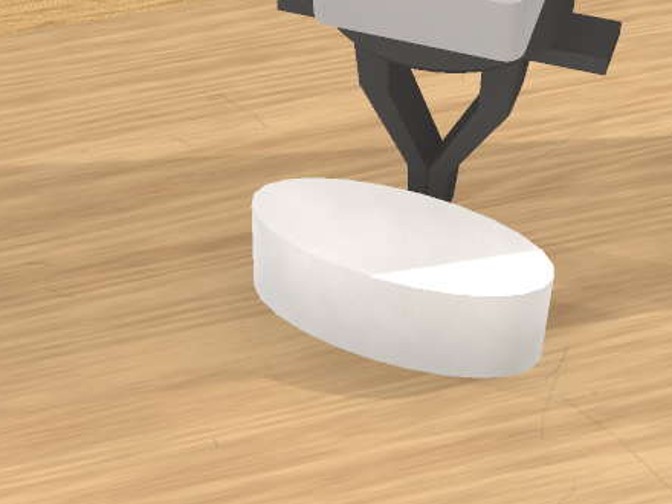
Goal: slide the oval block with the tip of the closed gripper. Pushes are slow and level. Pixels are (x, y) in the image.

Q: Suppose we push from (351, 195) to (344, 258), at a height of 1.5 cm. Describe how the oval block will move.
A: It slides, and turns counterclockwise by about 20° (seen from above).
